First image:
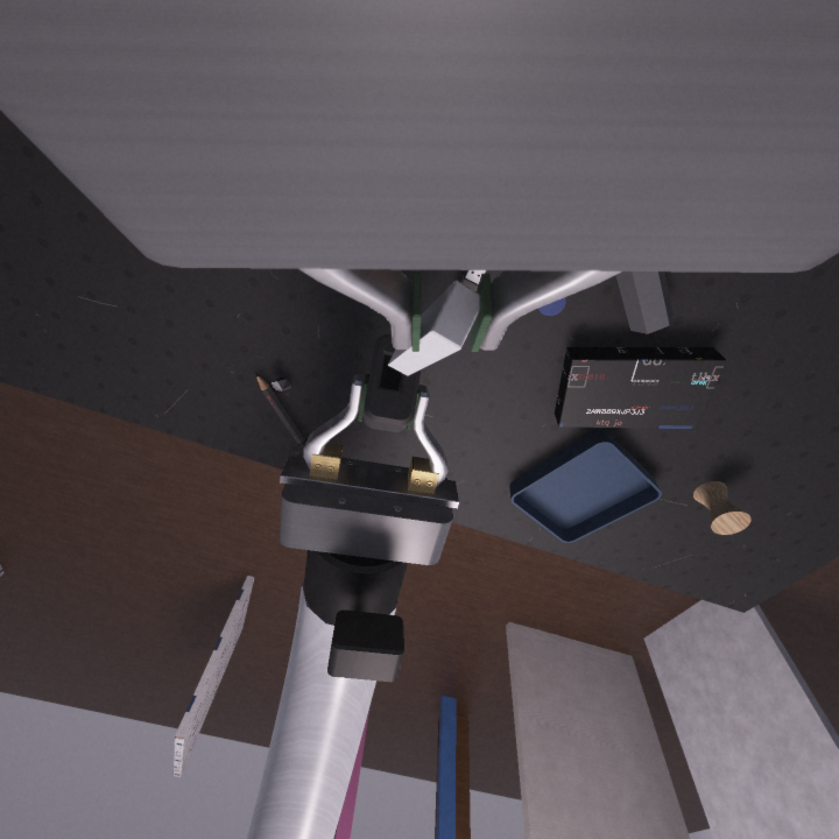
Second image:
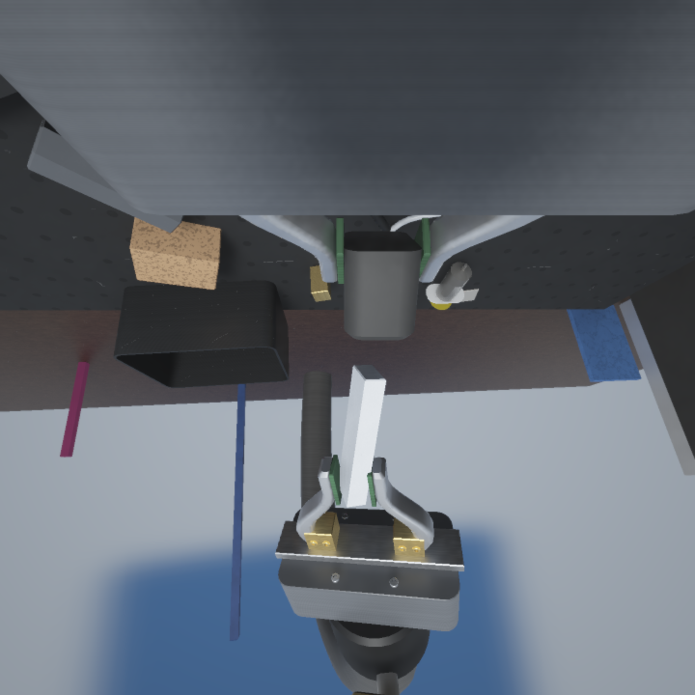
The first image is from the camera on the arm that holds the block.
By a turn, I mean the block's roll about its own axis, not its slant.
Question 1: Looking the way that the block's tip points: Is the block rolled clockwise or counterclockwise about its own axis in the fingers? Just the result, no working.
Clockwise
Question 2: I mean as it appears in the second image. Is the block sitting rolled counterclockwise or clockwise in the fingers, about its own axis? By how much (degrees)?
Counterclockwise, 27 deg
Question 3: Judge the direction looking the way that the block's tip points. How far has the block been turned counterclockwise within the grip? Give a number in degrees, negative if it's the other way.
-27
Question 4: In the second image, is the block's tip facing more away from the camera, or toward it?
Toward
